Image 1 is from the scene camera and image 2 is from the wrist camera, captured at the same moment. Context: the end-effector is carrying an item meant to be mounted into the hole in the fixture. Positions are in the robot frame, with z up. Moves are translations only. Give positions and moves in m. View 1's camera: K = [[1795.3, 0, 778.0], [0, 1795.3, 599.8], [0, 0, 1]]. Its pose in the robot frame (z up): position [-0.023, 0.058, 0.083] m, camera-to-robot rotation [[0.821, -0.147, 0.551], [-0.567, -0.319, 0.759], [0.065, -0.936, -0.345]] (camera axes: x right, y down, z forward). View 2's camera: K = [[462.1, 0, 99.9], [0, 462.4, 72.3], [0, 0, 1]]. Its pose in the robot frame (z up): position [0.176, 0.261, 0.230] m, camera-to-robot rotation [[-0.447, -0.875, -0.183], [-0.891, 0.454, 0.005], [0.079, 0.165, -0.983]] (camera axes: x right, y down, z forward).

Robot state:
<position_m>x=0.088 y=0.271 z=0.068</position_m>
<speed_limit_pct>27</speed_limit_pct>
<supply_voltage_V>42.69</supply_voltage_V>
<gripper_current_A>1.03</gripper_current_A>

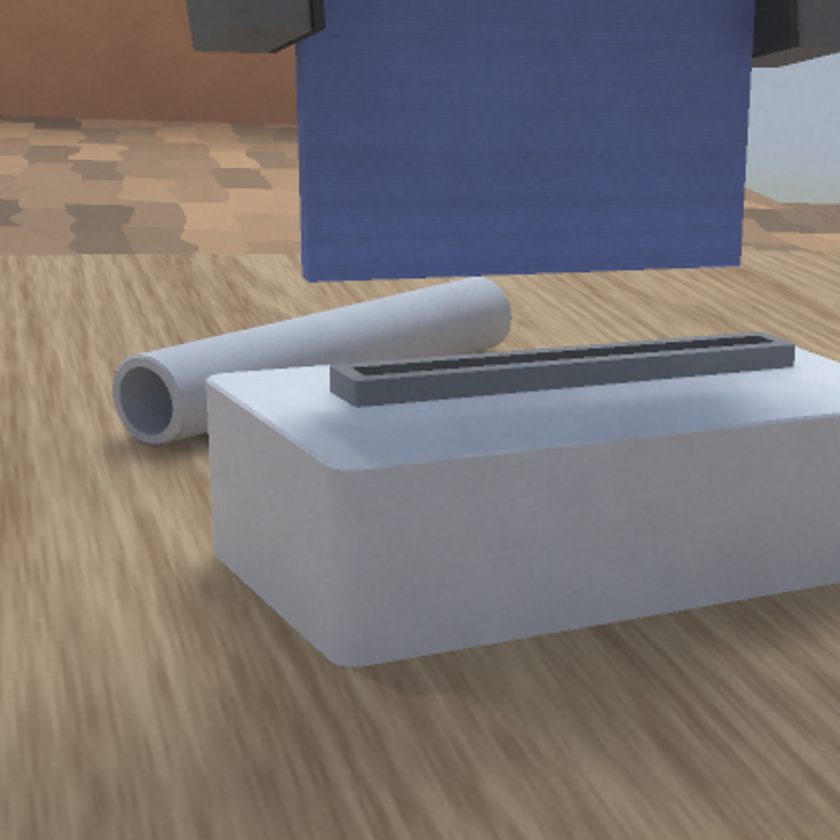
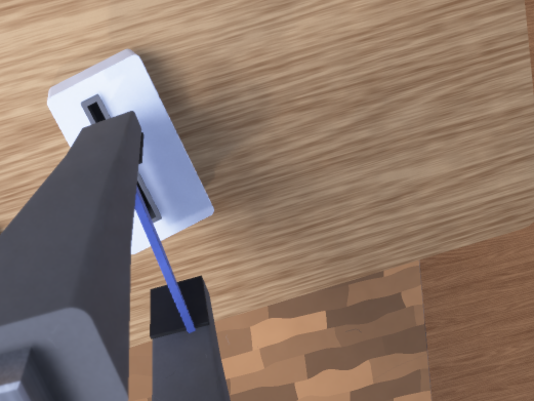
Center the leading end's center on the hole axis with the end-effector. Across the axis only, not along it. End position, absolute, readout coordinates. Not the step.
x=0.095 y=0.271 z=0.068

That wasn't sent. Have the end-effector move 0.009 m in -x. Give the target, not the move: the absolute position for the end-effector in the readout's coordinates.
x=0.079 y=0.271 z=0.068
